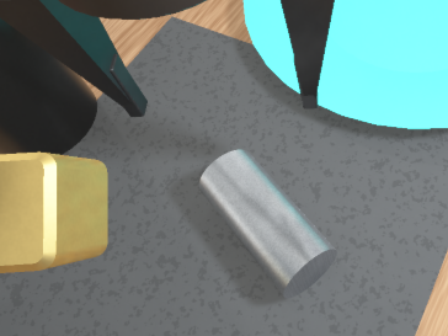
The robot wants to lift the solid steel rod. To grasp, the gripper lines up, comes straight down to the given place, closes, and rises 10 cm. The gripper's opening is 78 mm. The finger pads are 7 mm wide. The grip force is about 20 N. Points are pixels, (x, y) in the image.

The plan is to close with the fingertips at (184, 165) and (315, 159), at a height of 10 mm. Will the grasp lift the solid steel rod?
No
